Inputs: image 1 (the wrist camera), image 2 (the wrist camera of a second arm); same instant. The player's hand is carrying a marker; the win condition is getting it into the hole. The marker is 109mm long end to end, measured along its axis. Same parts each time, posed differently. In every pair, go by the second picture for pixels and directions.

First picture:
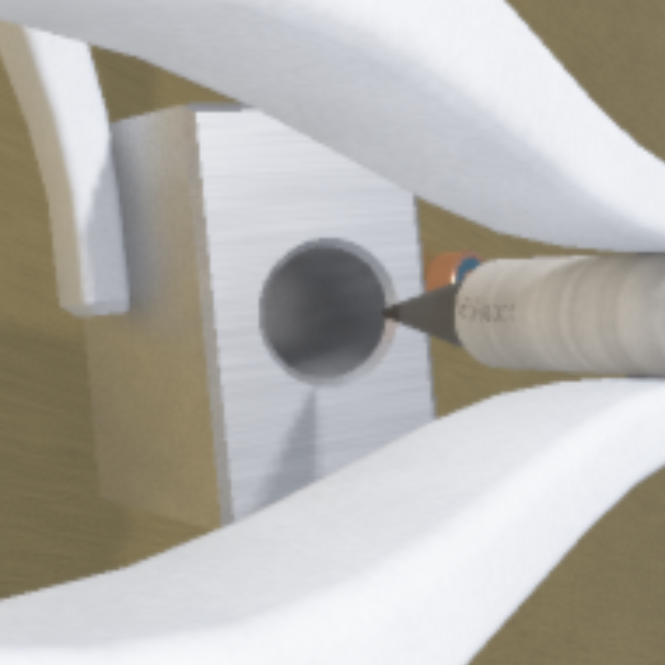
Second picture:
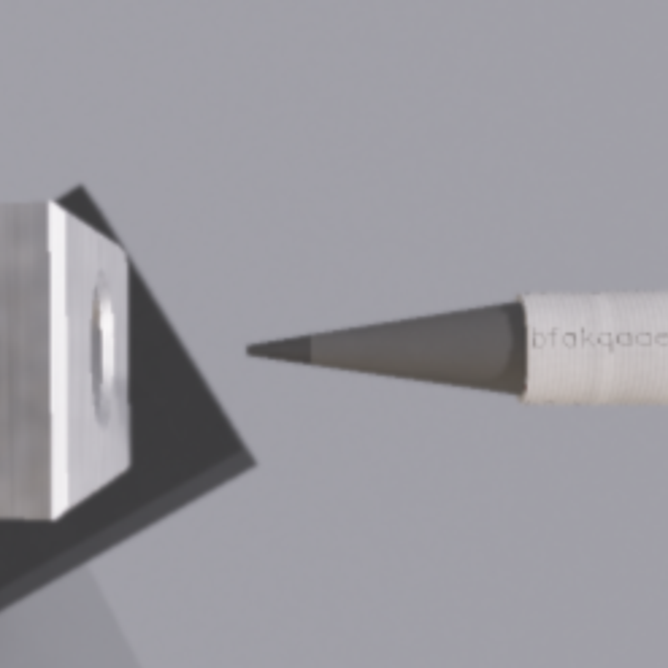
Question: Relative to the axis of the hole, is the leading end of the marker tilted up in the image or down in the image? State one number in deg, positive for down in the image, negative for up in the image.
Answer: 0
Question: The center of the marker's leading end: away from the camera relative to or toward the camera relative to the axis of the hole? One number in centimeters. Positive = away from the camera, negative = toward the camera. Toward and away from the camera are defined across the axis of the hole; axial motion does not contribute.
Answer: 0.00
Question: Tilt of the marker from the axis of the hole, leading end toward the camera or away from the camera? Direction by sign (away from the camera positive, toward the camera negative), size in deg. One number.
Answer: 0

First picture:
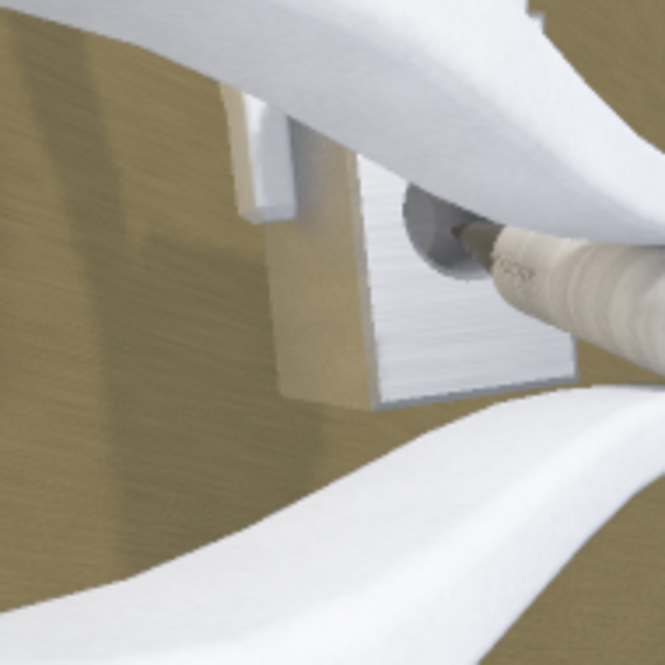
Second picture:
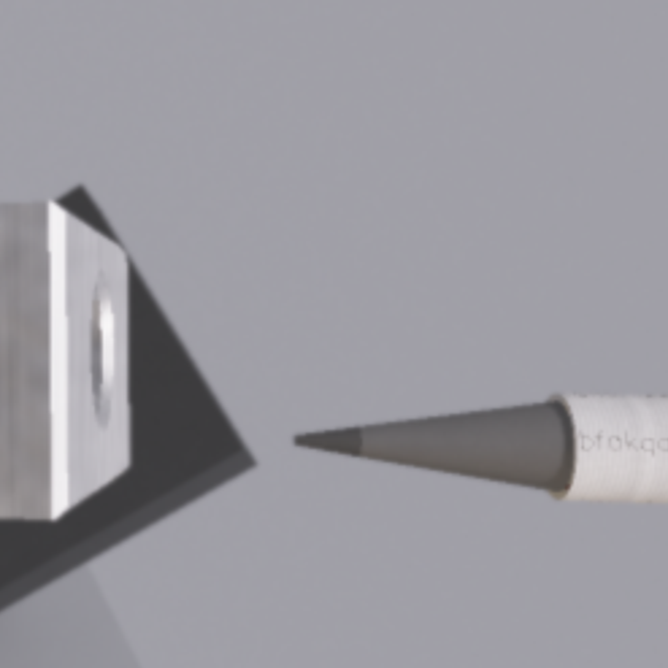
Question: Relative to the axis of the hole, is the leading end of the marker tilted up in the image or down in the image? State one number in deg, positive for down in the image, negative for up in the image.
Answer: -1
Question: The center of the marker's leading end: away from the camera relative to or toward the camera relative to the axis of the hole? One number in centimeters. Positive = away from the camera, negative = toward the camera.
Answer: 0.31
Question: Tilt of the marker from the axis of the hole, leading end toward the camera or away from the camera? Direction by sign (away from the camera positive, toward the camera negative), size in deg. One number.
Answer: -10
